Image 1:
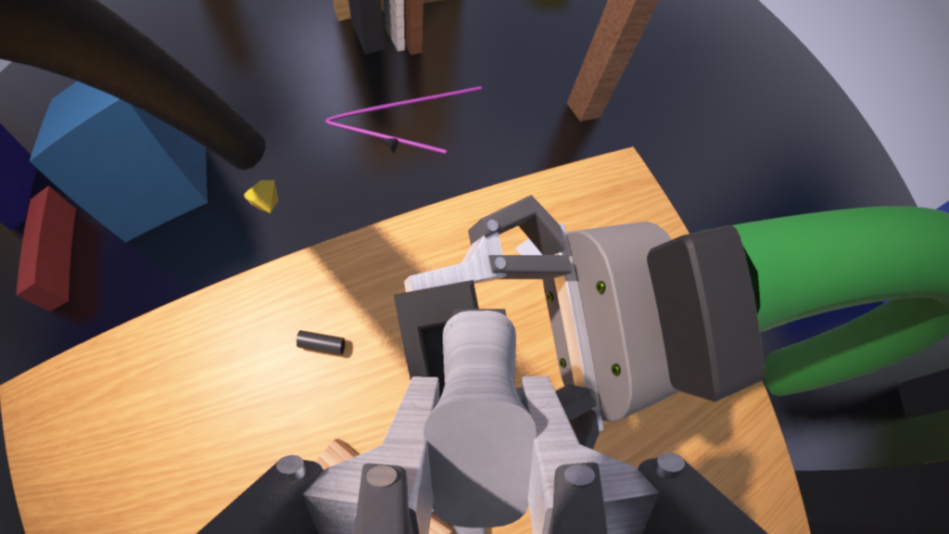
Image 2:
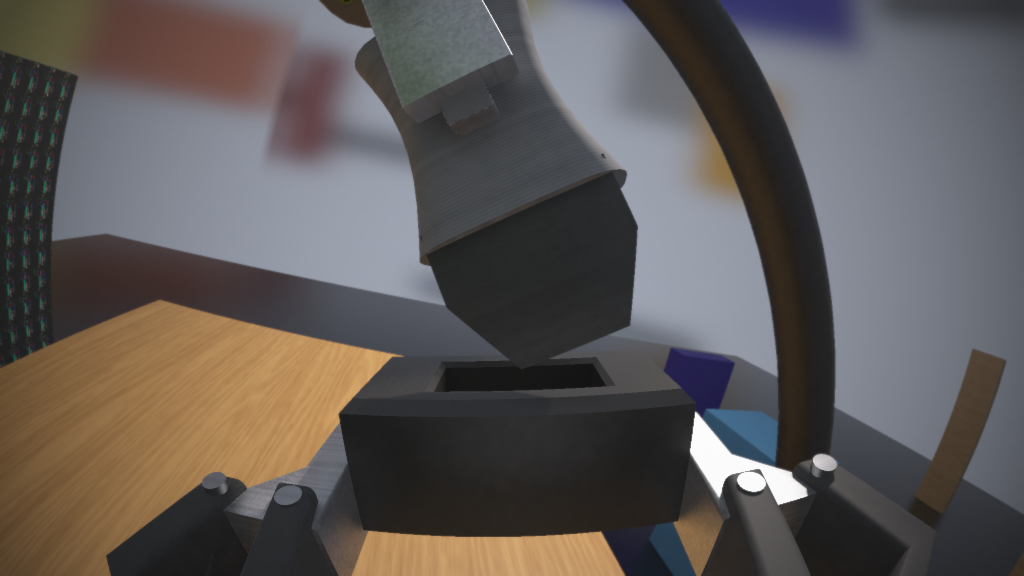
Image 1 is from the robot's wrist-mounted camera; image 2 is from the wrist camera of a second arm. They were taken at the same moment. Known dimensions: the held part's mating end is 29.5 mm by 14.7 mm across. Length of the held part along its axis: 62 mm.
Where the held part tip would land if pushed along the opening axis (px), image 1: (476, 336)
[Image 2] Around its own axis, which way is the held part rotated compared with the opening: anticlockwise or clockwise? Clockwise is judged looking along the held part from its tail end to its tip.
Clockwise
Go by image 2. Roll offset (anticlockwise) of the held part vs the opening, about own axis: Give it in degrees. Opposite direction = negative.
-9.2
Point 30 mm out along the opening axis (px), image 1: (459, 381)
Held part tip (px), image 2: (576, 345)
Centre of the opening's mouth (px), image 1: (450, 367)
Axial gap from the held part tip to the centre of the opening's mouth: 8.1 mm
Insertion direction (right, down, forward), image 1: [-0.14, 0.13, 0.98]
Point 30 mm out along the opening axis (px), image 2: (514, 207)
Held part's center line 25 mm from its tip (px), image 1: (479, 376)
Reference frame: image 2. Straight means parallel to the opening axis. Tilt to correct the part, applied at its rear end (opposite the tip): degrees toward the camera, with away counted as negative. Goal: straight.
11.6°
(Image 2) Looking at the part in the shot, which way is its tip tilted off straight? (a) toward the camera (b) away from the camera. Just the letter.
a
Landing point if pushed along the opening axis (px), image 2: (576, 393)
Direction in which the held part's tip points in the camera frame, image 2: [0.38, 0.92, -0.10]
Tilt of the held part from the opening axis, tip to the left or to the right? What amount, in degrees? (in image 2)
21.3° right
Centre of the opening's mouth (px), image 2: (519, 373)
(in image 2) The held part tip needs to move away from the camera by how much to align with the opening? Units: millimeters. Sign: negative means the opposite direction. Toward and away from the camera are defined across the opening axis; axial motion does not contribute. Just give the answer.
10.1
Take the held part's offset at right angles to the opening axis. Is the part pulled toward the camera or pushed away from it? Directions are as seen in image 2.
pulled
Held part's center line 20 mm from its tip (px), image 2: (527, 227)
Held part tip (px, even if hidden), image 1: (479, 337)
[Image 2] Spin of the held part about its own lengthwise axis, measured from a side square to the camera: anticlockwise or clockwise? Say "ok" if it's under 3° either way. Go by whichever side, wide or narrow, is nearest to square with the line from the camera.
Clockwise
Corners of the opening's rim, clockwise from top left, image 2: (445, 363), (592, 358), (608, 384), (431, 389)
